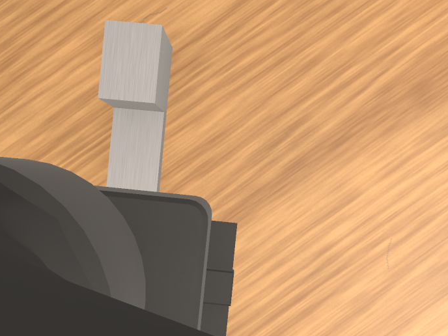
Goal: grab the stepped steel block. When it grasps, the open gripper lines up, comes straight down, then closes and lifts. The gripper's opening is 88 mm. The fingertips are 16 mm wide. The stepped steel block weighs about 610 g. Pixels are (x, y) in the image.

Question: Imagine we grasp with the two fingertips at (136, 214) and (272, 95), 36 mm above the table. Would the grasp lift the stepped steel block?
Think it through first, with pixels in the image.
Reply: Way in: clear.
Between the pads: nothing. They close 22 mm short of it.
Answer: No
